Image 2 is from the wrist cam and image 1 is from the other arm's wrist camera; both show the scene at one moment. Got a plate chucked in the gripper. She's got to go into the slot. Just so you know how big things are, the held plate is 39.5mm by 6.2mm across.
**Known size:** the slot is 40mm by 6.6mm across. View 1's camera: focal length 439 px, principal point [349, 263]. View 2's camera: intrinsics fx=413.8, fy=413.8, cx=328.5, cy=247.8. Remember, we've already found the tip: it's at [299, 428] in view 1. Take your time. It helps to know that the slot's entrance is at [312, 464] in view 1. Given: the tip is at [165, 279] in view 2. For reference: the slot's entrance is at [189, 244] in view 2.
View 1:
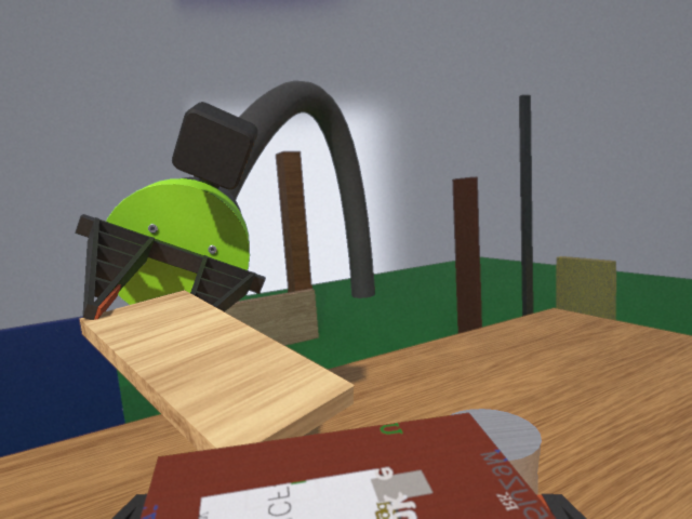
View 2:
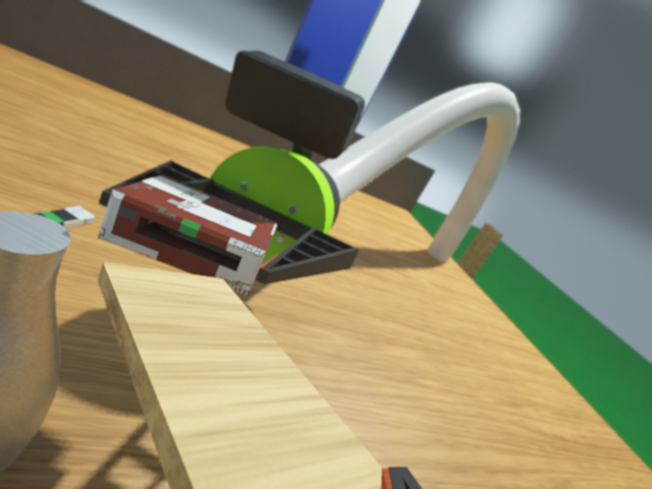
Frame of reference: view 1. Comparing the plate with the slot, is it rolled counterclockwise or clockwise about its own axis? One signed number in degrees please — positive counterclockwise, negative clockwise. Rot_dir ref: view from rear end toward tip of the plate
-0.1

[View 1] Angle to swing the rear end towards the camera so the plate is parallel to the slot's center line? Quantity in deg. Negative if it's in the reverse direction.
-8.4

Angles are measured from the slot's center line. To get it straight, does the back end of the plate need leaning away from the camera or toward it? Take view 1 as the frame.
Away from the camera

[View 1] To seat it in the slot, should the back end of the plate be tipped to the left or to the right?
right

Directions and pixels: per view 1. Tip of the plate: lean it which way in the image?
Left

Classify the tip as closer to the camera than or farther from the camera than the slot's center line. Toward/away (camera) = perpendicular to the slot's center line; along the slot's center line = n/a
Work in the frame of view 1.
farther

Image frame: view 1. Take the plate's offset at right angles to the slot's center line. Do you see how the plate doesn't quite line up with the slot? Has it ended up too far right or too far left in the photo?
It's ended up too far left.

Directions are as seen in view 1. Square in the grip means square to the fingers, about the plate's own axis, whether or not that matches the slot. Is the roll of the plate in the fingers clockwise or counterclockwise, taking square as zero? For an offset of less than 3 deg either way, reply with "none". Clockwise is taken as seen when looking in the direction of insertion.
clockwise
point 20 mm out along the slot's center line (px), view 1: [300, 406]
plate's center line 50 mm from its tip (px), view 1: [197, 354]
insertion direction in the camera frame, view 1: [0.22, 0.26, -0.94]
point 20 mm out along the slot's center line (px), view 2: [171, 260]
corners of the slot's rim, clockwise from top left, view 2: [139, 215], [242, 256], [236, 271], [134, 231]
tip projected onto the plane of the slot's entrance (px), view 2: [184, 260]
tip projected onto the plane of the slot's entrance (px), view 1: [311, 492]

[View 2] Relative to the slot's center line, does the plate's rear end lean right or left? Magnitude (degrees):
right, 32.1 deg

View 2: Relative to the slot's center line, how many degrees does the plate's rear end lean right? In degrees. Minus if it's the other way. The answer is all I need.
32.1
